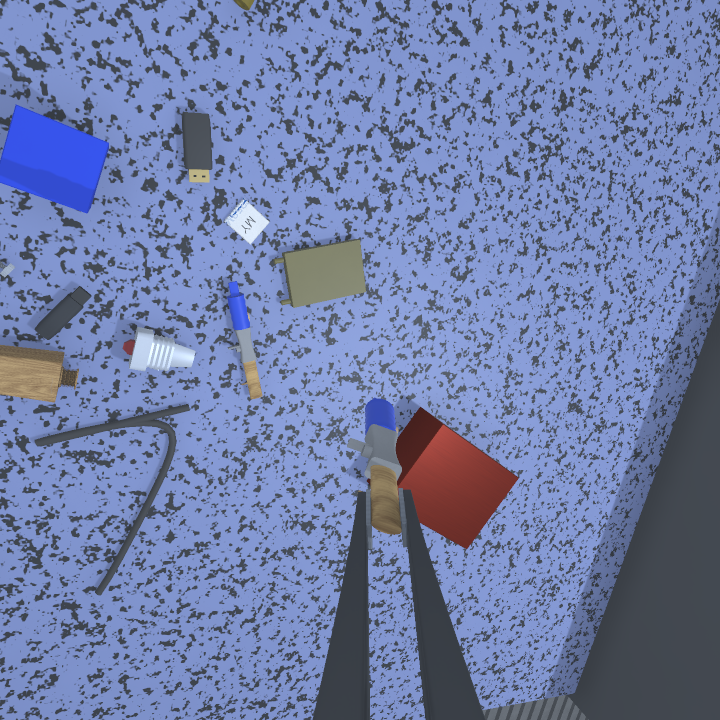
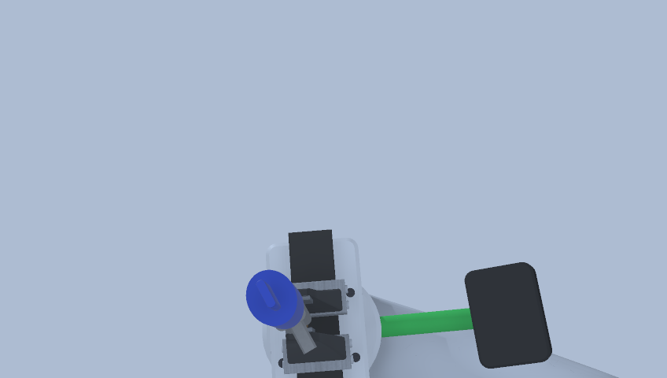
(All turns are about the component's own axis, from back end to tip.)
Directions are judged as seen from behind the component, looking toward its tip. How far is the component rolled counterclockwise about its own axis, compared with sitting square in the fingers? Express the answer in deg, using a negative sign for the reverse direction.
-25.2
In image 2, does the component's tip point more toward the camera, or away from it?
toward
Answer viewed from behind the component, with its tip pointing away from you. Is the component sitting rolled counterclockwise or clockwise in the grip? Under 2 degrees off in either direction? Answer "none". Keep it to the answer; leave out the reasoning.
clockwise
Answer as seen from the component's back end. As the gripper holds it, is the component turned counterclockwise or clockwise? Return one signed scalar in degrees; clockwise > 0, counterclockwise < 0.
25.2
